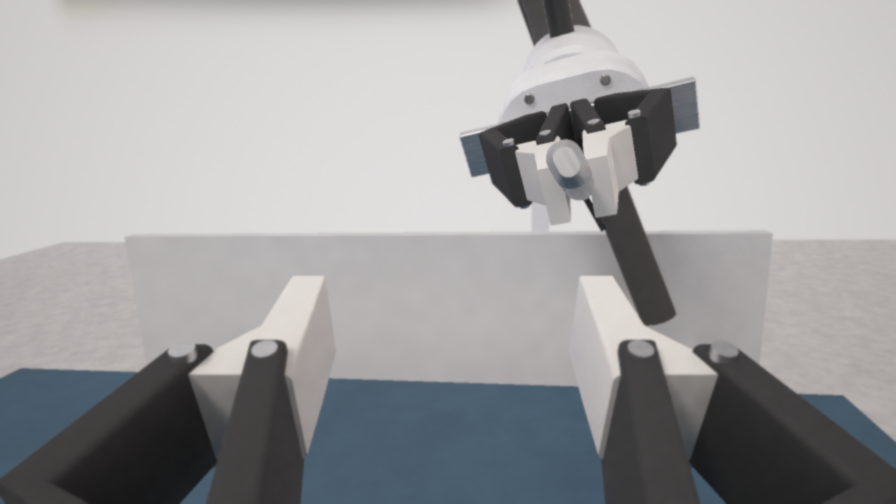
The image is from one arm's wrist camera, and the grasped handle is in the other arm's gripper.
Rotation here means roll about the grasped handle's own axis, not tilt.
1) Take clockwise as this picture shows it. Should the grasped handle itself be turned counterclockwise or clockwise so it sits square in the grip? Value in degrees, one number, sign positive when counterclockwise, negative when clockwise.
-19
